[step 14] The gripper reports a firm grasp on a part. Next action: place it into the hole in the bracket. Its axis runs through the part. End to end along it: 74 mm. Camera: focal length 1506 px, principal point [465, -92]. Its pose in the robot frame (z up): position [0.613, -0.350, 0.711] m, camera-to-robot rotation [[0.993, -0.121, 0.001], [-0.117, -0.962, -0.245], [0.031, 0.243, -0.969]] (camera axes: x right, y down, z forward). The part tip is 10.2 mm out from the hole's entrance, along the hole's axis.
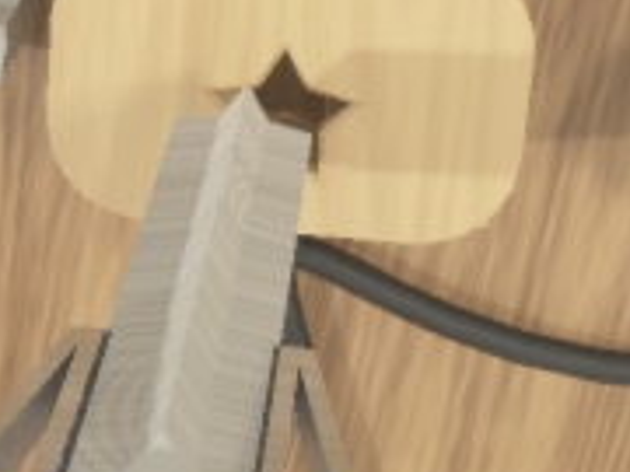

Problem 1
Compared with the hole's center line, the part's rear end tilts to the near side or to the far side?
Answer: Far side
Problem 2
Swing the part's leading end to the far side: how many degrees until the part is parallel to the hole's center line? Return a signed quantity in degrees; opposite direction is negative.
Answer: 8
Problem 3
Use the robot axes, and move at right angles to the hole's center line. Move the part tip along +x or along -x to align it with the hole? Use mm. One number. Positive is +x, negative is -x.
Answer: 4.8
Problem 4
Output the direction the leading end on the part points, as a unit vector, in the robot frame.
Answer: [0.03, 0.14, -0.99]
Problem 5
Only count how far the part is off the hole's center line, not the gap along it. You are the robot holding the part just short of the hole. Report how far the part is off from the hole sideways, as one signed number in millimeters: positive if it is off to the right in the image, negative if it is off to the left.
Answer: -4.7 mm
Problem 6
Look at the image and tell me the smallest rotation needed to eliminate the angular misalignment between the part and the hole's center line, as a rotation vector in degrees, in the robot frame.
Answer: [-8, 2, 0]
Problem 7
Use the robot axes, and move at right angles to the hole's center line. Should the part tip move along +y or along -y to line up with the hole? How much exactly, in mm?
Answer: 0.6 mm -y
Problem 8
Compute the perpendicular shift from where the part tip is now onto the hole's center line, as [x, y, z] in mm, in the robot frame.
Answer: [4.8, -0.6, 0.0]
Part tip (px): [242, 146]
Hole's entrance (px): [280, 120]
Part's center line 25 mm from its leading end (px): [219, 242]
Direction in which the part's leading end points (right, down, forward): [-0.01, -0.38, 0.93]
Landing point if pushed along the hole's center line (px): [249, 120]
